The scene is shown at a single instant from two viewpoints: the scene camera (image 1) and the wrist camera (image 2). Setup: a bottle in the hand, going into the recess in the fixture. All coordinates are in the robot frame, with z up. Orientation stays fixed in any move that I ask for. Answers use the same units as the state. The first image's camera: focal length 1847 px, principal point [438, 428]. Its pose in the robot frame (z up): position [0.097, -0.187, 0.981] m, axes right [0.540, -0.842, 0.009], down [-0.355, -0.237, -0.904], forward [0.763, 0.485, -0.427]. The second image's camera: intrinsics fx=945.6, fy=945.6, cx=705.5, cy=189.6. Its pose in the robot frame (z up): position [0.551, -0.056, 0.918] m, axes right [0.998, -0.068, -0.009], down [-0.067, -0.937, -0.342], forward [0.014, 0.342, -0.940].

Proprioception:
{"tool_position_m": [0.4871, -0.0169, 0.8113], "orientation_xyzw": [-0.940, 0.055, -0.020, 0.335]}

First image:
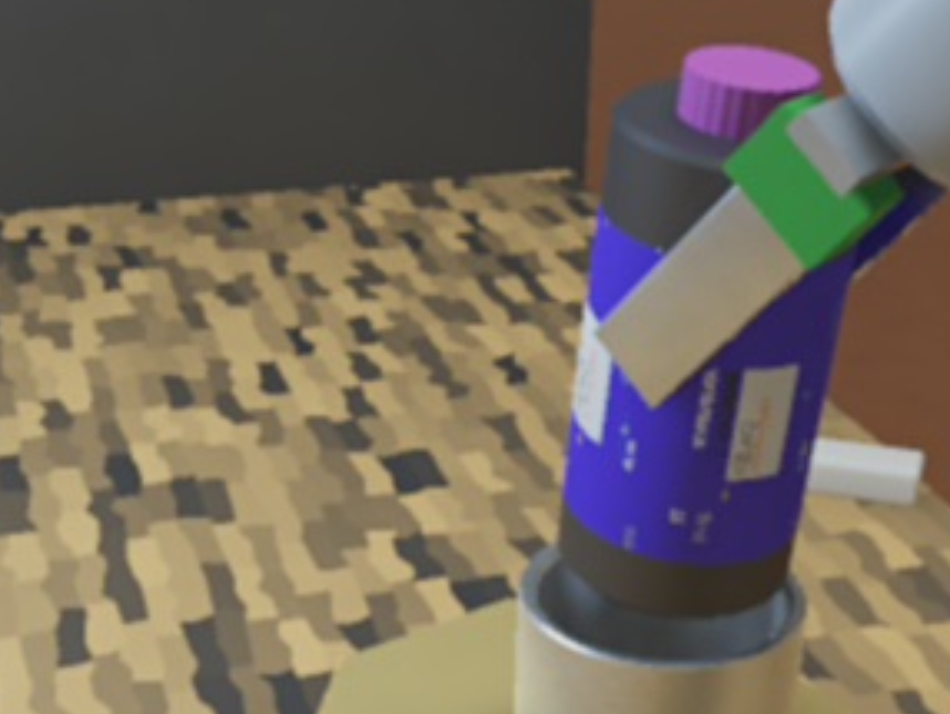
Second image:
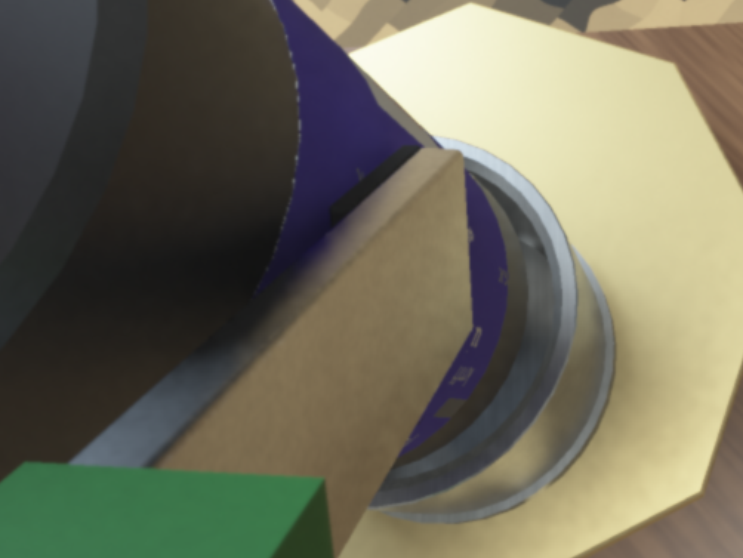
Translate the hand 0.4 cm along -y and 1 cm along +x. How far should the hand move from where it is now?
[0.0100, -0.0040, 0.0000]

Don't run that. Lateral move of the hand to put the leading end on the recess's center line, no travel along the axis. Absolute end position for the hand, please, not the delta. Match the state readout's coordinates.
[0.4869, -0.0150, 0.8113]
